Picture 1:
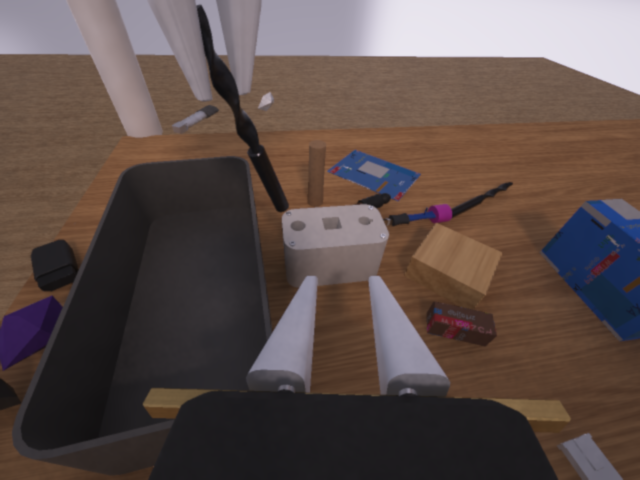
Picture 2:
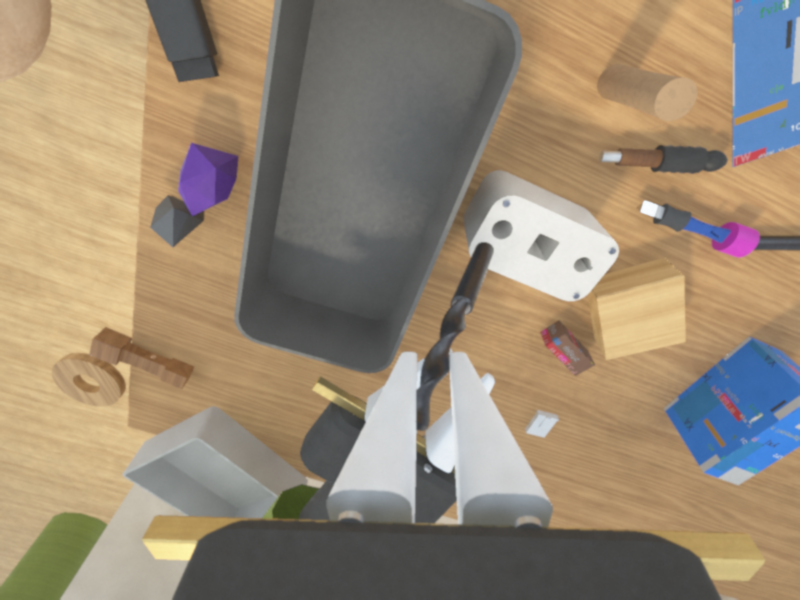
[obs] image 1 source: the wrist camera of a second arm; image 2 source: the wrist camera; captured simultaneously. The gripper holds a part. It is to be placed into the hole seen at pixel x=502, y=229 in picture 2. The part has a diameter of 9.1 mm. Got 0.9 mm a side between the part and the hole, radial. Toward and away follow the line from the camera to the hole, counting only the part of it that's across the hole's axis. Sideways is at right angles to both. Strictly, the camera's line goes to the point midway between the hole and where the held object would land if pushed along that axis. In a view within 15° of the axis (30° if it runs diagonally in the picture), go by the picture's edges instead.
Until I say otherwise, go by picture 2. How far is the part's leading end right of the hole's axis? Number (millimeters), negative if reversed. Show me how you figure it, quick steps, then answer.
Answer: Leading end at (484, 249), hole at (502, 229)
Gap along the axis ≈ 21.8 mm
Pushed straight in, it lands at (479, 230)
Its miss has a component of 21.5 px left
Scale that way ≈ 1.99 px/mm
Offset = 21.5 / 1.99 = 10.8 mm
=> -10.8
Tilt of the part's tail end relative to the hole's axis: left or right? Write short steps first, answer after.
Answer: Leading end at (484, 249)
50 mm back along its center line: (459, 310)
If it were straight, that would be at (500, 308)
The difference has a component of 39.6 px left
At about 2.65 px/mm, that's 39.6 / 2.65 = 14.9 mm
Its tail end leans asin(14.9 / 50) = 17° that way, so its leading end points right
=> Left
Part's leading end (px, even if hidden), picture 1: (282, 207)
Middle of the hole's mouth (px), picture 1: (298, 225)
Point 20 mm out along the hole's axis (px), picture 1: (297, 203)
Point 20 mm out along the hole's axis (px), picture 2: (508, 246)
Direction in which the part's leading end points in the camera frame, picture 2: [0.35, -0.56, 0.75]
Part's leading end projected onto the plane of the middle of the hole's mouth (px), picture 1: (284, 231)
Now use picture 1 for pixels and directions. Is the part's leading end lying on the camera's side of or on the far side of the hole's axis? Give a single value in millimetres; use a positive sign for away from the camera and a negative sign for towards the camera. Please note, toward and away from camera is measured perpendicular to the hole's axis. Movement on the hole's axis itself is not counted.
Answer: -5.8
